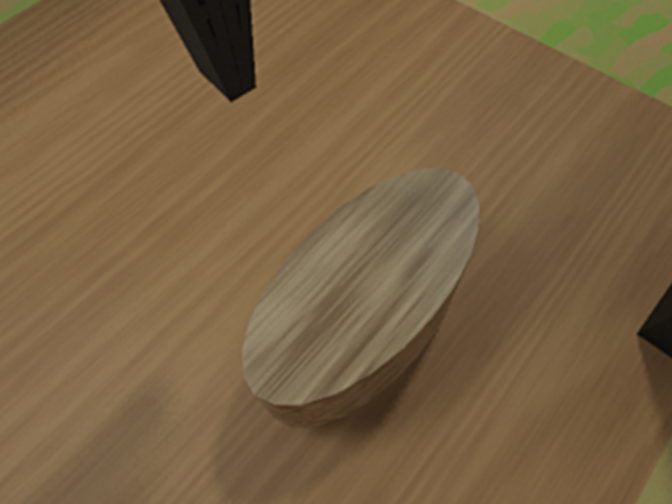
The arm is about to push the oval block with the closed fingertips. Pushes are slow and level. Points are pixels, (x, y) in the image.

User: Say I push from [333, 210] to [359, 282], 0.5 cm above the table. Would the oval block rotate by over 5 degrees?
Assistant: No
